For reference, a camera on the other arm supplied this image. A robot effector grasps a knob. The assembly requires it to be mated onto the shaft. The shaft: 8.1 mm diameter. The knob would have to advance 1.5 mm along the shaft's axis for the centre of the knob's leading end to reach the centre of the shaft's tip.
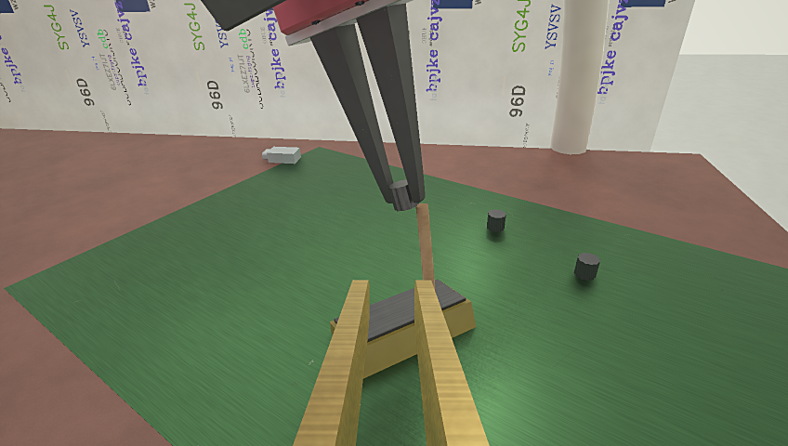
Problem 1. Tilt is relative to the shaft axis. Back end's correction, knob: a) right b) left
a
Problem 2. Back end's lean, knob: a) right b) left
b
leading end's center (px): (406, 206)
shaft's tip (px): (421, 205)
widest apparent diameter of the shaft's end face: 12 px
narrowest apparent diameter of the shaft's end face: 4 px
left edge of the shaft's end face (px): (415, 206)
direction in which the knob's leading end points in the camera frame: [0.27, 0.90, 0.34]
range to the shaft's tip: 28.7 cm
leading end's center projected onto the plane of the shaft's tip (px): (407, 208)
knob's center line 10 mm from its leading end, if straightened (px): (405, 191)
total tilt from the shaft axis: 9 degrees
